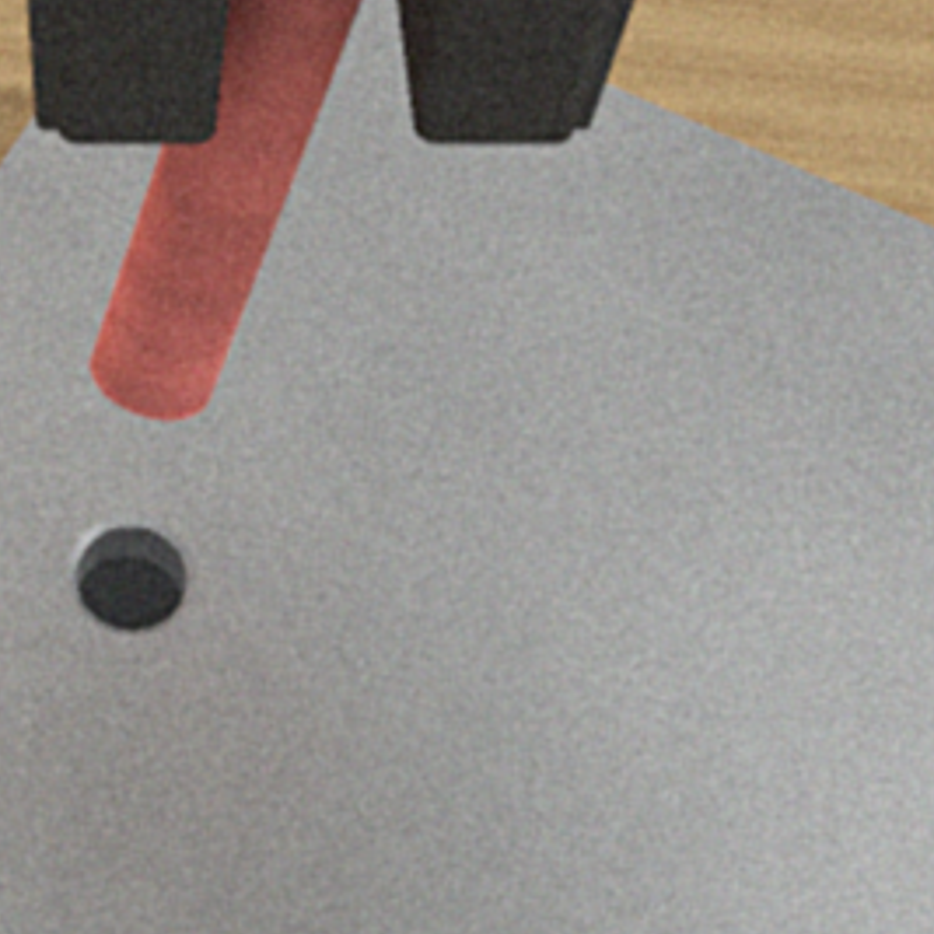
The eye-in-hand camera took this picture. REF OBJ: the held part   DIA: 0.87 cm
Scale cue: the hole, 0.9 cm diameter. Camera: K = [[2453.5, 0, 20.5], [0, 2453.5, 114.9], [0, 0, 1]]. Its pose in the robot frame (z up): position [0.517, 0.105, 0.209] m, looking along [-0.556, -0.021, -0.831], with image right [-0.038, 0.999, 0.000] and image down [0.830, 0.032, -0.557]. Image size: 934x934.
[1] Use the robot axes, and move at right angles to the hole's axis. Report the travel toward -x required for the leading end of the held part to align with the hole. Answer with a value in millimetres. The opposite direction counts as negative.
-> 0.0
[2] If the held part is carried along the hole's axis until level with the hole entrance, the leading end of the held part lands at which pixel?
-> [132, 574]
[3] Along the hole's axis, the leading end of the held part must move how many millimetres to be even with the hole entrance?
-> 33.9 mm
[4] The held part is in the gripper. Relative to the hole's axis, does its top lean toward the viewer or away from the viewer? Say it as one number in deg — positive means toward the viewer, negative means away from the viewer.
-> -22
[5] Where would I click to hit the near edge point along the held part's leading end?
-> [151, 419]
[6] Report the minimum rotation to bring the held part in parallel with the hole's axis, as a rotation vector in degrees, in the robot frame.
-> [13, 20, 0]
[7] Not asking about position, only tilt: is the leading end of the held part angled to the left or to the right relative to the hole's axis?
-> left
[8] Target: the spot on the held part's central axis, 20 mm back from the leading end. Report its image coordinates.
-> [232, 148]
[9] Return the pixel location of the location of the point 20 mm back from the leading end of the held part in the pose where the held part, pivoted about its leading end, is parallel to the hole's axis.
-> [165, 224]
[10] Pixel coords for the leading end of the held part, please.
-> [150, 376]
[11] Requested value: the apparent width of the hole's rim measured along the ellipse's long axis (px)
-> 113
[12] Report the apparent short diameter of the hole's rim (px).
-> 104
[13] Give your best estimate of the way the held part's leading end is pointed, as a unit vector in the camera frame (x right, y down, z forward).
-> [-0.23, 0.79, 0.57]
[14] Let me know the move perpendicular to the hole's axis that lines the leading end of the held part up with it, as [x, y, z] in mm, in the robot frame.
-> [0.0, 0.0, 0.0]
